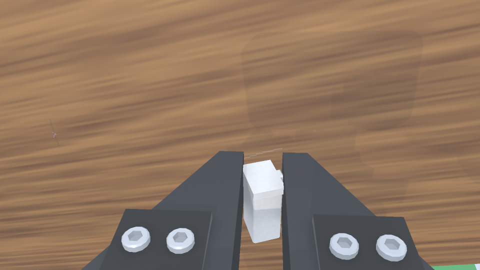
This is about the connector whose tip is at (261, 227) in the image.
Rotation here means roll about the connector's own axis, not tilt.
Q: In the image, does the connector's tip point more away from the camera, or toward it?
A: Away

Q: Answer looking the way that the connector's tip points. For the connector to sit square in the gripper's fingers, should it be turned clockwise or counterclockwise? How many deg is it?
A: 19° clockwise
